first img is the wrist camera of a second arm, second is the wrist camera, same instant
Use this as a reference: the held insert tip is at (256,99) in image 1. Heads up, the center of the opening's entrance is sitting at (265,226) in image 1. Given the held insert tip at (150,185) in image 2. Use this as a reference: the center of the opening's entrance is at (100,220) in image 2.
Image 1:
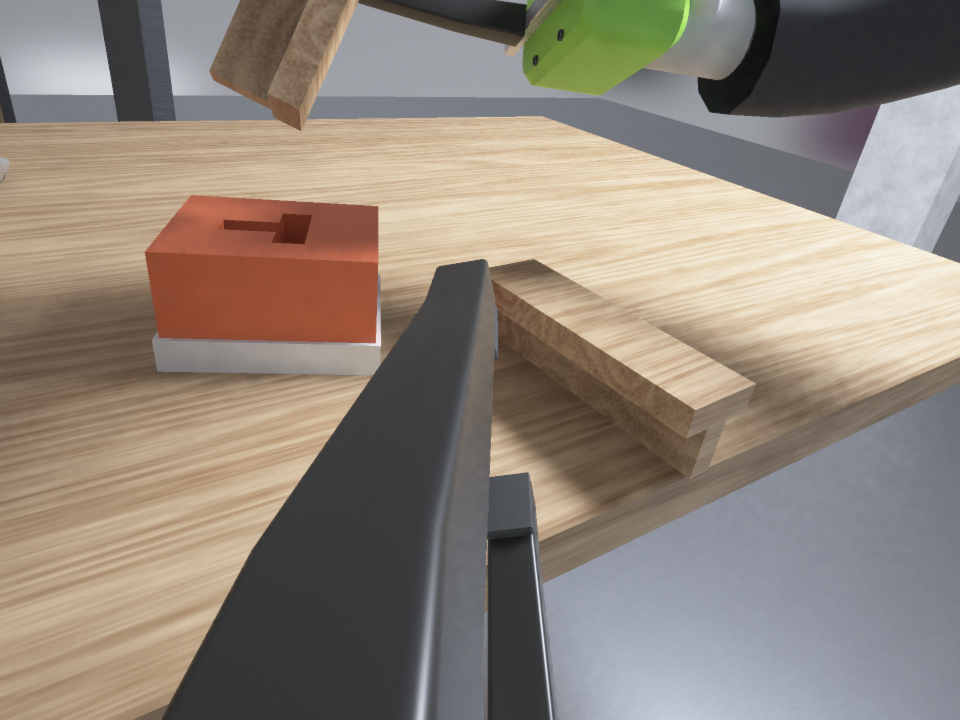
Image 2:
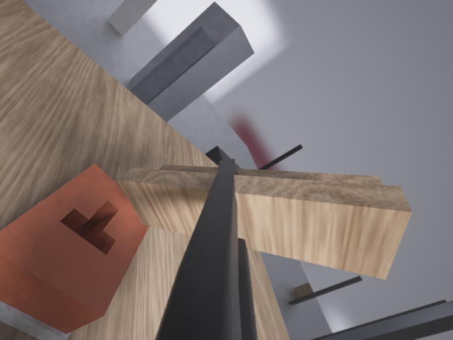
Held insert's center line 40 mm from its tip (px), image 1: (294,13)
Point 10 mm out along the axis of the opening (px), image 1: (263,206)
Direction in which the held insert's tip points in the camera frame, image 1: [-0.40, 0.92, 0.00]
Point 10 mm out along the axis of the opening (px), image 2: (108,214)
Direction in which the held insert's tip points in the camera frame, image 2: [-0.91, -0.05, 0.42]
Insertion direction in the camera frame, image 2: [-0.81, 0.51, 0.28]
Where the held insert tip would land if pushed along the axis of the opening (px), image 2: (100,220)
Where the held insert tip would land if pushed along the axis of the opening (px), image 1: (264,226)
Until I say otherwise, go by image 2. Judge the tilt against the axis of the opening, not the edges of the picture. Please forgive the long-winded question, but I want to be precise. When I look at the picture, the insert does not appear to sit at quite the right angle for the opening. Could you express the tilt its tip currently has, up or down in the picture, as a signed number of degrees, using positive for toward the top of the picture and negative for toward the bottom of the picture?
+29°
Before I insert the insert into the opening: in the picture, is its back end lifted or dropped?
Dropped
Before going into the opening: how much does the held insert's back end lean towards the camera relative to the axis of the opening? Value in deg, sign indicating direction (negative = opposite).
18
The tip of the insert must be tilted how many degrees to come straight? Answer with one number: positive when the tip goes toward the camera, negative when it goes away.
+18°
